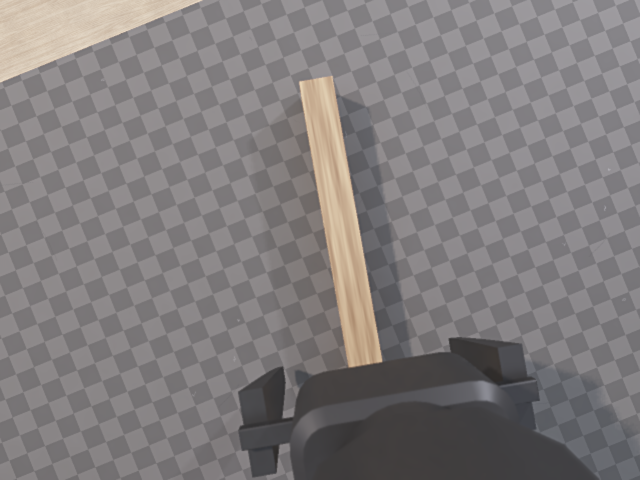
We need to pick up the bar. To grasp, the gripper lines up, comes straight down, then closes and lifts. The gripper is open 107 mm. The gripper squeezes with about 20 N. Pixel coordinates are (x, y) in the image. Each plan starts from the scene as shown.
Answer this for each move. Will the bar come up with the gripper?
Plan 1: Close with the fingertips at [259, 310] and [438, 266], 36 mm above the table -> No.
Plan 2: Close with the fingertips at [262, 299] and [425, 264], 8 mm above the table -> Yes.
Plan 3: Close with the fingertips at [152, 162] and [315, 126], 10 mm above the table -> No.
